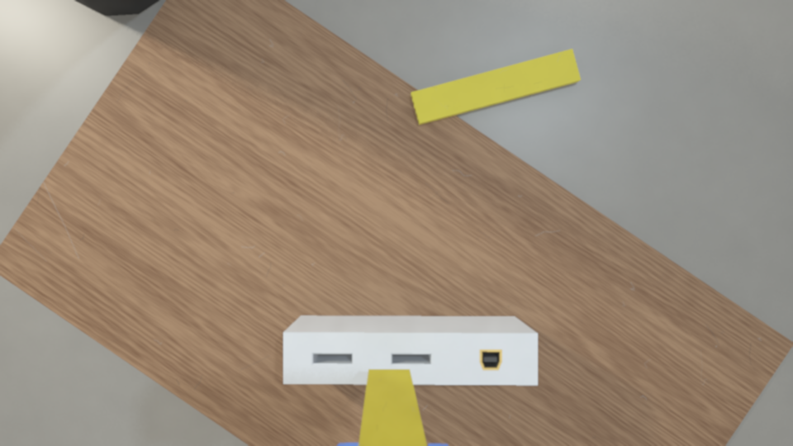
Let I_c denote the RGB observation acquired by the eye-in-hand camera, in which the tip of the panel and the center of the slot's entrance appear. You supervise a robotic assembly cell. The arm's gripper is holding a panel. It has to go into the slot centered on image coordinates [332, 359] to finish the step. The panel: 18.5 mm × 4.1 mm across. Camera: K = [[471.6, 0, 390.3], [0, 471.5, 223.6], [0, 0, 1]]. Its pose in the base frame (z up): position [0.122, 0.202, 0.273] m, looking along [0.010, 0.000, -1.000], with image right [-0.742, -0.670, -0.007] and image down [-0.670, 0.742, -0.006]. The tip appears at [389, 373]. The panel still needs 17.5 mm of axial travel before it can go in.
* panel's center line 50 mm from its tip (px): [390, 410]
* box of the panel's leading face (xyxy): [368, 369, 409, 378]
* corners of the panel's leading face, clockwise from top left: [368, 369], [409, 369], [409, 378], [368, 378]
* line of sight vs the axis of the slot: 17.2°
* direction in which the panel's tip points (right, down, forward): [-0.01, 0.06, 1.00]
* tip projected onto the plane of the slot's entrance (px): [389, 362]
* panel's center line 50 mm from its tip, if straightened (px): [387, 419]

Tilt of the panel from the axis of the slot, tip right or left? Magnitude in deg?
left, 0.5°

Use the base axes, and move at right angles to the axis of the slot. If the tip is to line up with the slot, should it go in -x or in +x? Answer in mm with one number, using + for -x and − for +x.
-21.6

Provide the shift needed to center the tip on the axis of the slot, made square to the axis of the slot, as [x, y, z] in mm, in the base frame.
[21.6, 17.4, 0.0]

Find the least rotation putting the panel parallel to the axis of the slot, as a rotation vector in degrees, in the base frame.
[-3, -1, 0]

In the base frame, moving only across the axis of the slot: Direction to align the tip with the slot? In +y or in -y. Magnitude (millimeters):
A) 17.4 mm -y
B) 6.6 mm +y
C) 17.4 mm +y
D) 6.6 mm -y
C

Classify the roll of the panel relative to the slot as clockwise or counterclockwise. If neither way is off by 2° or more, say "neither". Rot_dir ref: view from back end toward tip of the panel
neither

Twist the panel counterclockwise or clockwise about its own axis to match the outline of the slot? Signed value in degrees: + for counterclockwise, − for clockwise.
0.1

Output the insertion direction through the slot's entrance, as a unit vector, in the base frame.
[0.00, 0.00, -1.00]
